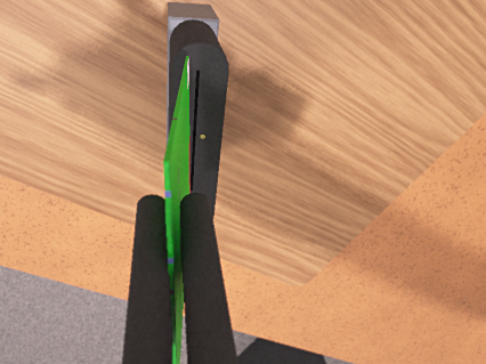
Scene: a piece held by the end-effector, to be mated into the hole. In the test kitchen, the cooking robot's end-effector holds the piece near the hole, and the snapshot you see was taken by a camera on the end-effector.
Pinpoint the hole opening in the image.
(194, 136)
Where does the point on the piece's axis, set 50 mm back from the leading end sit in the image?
(182, 196)
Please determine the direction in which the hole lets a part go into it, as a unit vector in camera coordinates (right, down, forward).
[-0.10, -0.56, 0.82]
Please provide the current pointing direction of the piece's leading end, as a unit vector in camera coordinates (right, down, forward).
[-0.01, -0.48, 0.88]
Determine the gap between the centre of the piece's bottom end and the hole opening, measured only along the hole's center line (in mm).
9 mm
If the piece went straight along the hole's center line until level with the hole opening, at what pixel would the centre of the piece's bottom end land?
(187, 119)
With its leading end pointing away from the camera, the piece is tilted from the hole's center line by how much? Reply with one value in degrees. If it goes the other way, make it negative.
6
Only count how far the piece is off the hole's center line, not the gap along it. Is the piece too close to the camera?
Yes.
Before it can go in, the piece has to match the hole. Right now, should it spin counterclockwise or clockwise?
clockwise
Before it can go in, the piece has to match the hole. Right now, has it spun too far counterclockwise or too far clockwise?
counterclockwise
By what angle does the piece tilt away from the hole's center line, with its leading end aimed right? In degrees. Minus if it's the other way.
4
